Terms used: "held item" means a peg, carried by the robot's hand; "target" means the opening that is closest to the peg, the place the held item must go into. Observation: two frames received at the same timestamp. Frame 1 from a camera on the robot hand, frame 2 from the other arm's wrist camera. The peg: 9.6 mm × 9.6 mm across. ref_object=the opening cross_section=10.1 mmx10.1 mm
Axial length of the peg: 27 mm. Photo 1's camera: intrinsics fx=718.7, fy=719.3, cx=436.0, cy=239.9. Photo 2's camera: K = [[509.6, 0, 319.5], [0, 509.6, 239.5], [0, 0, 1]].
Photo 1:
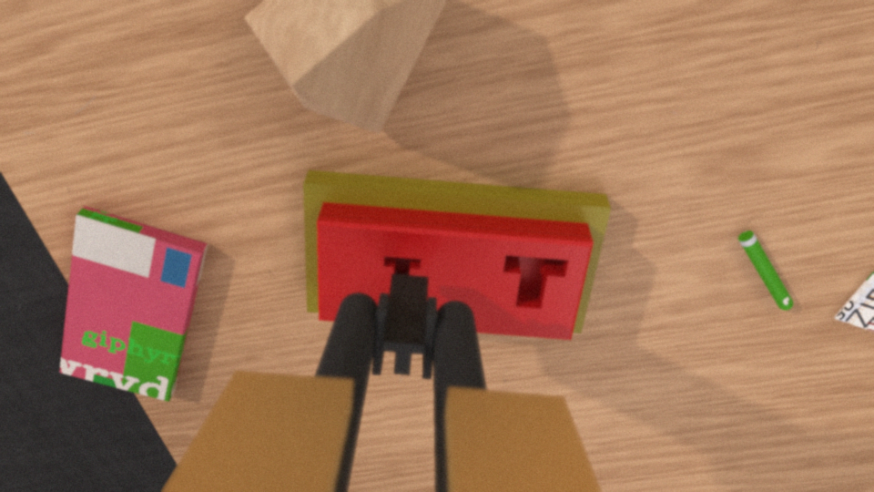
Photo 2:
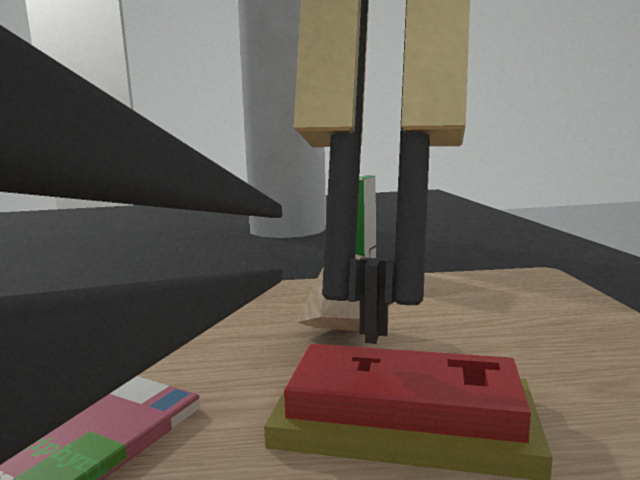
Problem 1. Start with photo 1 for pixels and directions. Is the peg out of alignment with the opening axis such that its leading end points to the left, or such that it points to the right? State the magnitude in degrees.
1 degree left
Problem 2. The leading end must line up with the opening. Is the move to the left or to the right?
left
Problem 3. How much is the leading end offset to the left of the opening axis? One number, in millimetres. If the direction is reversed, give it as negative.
-2.5
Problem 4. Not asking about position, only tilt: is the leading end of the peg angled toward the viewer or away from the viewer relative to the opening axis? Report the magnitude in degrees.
0 degrees
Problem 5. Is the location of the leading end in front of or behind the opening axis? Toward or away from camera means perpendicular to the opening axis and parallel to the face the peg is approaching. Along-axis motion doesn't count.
in front
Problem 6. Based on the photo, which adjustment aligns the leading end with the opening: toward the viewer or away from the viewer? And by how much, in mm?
1.5 mm away
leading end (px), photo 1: (408, 290)
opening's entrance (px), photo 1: (401, 273)
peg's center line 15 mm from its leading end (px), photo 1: (405, 326)
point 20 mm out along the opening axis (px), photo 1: (395, 318)
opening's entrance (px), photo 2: (364, 364)
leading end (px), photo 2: (372, 337)
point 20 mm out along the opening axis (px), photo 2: (364, 309)
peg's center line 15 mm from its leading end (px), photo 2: (372, 296)
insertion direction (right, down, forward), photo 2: [0.03, 0.97, 0.23]
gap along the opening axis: 9.4 mm
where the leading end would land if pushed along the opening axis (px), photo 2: (372, 363)
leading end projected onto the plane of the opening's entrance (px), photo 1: (411, 269)
